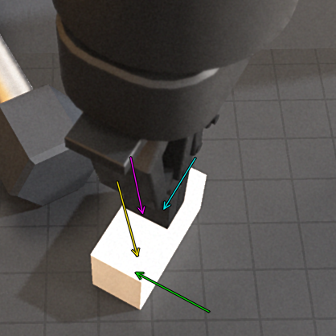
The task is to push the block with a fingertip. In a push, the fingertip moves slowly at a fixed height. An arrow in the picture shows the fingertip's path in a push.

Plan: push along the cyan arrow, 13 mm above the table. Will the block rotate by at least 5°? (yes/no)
no
